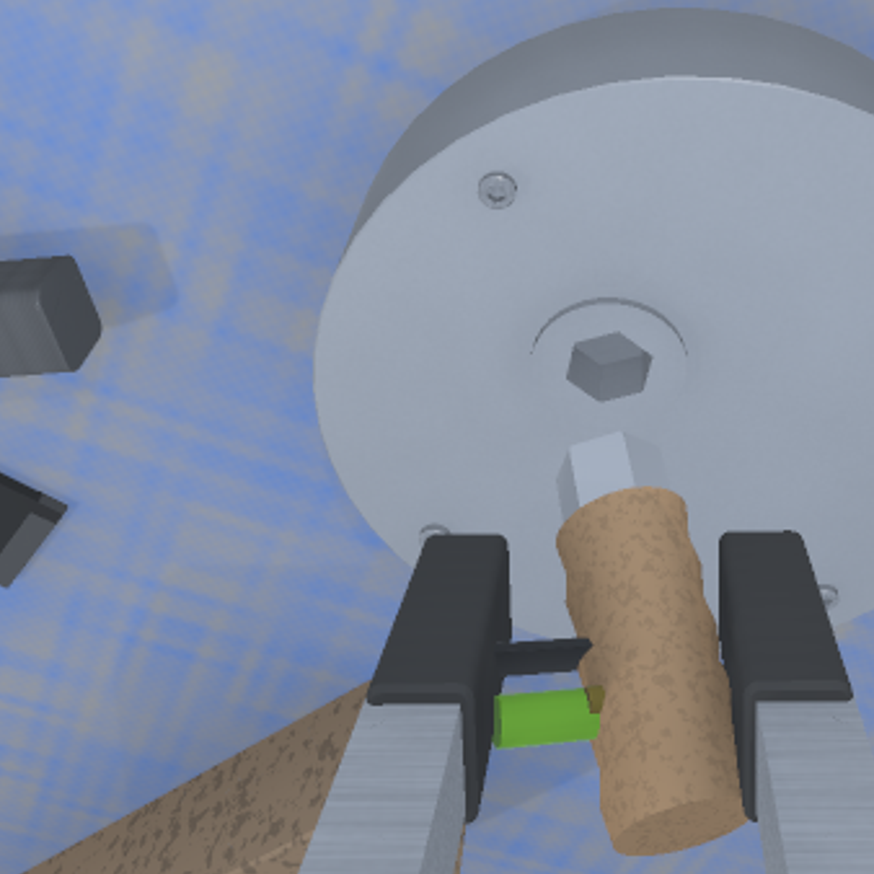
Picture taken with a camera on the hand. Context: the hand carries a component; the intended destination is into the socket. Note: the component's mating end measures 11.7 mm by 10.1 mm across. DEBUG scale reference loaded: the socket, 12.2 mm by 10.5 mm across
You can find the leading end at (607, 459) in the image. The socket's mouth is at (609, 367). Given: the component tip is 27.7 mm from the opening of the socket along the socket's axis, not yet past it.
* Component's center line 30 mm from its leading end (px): (668, 751)
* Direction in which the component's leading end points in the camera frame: [-0.19, -0.72, 0.66]
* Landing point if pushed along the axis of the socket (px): (609, 310)
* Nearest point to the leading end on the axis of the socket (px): (606, 523)
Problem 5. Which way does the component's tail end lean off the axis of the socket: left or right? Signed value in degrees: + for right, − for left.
11
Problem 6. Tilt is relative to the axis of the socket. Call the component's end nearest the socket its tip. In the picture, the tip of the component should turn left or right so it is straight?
right
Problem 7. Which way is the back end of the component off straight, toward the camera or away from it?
Away from the camera, by 17°.
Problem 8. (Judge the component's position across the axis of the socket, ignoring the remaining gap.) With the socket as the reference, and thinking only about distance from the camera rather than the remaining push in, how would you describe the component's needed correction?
Further from the camera
